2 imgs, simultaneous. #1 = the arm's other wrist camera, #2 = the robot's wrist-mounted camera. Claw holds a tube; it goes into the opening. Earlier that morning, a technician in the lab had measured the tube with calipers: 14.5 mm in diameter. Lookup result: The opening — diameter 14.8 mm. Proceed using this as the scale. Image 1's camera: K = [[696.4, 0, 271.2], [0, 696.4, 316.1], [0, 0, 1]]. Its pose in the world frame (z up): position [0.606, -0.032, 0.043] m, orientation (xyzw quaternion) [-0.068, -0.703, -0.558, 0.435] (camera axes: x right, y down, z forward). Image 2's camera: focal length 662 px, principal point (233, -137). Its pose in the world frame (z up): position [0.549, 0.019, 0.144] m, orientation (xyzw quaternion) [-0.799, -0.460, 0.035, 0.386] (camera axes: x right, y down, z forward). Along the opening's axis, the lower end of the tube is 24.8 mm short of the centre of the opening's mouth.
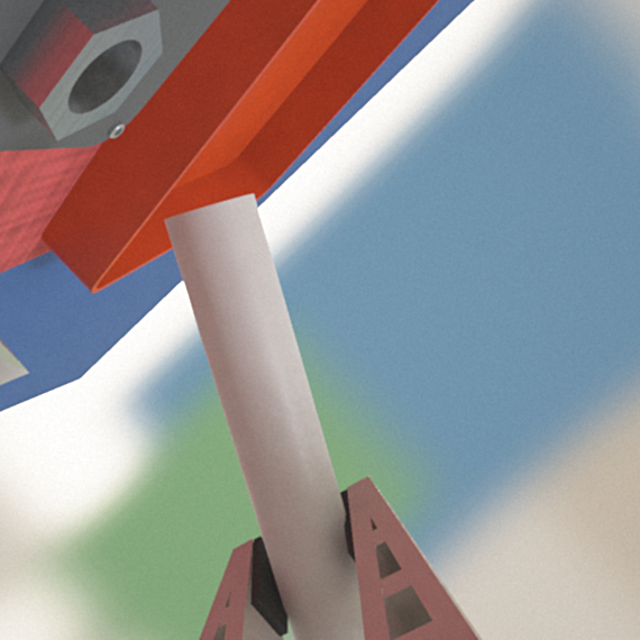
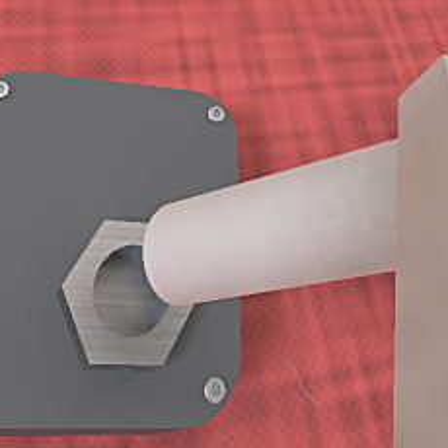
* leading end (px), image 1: (209, 206)
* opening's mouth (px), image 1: (105, 77)
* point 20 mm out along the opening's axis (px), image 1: (196, 173)
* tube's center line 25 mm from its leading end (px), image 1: (254, 358)
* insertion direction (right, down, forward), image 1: [-0.69, -0.73, 0.00]
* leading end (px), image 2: (177, 252)
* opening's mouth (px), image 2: (132, 289)
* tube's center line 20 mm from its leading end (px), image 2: (268, 231)
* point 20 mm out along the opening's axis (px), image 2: (155, 265)
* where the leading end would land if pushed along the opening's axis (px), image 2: (146, 283)
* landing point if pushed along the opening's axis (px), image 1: (99, 90)
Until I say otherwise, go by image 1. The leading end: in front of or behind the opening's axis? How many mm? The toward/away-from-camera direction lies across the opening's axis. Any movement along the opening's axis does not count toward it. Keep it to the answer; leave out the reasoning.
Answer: 1.7 mm behind
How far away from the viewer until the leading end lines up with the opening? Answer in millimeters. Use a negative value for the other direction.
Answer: -1.7
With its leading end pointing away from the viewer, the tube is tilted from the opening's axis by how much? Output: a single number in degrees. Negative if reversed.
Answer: -8
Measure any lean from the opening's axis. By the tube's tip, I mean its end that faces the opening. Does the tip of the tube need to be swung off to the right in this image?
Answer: No.
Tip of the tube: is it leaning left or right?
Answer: Right.
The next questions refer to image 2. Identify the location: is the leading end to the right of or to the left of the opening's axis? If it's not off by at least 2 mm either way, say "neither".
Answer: right
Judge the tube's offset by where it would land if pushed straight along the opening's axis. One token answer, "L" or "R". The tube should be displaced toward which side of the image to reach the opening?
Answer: L
